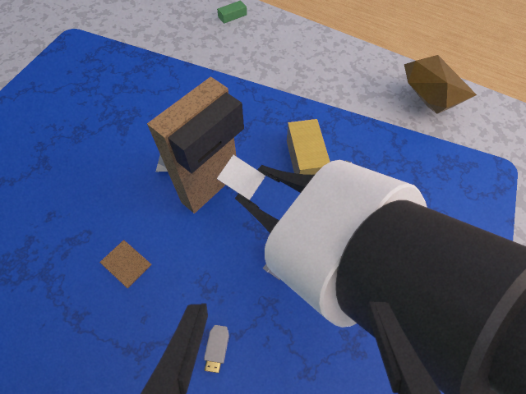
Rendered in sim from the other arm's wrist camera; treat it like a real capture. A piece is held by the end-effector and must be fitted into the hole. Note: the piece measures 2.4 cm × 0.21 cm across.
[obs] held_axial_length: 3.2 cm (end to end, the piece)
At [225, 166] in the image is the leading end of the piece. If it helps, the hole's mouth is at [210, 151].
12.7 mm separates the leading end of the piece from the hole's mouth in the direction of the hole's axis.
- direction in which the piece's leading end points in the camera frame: [-0.84, -0.55, 0.04]
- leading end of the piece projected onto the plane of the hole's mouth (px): [214, 158]
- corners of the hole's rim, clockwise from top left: [197, 160], [221, 140], [221, 143], [198, 163]

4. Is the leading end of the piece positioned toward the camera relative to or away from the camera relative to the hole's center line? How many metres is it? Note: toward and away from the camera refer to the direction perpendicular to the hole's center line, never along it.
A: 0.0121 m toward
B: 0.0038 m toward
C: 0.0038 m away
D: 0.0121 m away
D

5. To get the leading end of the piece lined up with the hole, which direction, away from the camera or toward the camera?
toward

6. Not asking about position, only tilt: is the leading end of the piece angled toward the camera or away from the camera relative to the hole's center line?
toward

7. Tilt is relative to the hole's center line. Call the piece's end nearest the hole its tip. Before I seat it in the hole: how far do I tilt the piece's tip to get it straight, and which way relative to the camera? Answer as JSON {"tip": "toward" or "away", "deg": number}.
{"tip": "away", "deg": 15}

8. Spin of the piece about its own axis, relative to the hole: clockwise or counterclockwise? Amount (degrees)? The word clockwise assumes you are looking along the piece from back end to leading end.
counterclockwise, 17 degrees

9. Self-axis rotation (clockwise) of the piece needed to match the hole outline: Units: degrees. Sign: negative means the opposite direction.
17
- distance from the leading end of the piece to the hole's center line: 0.0123 m
